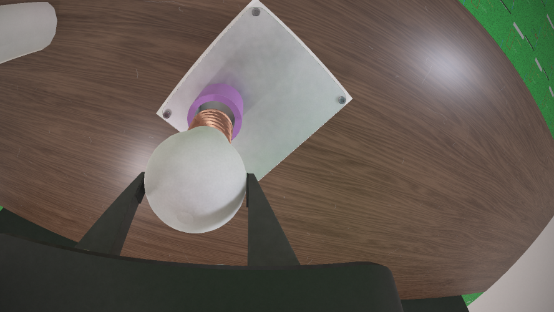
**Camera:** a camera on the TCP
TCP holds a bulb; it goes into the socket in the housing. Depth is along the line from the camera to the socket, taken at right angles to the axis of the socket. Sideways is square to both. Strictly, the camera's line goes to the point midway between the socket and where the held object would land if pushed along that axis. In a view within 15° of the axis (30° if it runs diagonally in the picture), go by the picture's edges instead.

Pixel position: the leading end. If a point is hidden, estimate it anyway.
(212, 127)
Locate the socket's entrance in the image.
(214, 120)
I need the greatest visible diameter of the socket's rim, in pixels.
41 px
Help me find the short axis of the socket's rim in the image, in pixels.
38 px
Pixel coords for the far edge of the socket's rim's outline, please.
(207, 138)
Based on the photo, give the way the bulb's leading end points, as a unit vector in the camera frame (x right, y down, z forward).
[0.01, -0.58, 0.81]
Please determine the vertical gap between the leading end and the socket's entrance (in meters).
0.0114 m
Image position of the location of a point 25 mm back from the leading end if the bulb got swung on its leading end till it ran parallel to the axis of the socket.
(205, 146)
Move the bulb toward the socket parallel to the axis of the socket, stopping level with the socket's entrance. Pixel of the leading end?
(214, 120)
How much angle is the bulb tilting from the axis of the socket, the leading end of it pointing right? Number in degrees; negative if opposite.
-0.8
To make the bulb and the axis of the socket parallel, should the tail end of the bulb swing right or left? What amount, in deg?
left, 0.8°
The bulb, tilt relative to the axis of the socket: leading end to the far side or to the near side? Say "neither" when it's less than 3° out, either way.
neither
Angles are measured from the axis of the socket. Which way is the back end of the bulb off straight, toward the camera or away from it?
Away from the camera, by 2.2°.
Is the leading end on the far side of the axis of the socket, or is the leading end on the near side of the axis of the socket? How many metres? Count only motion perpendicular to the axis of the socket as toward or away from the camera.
near side, 0.0002 m
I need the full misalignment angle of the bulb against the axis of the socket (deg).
2.3°
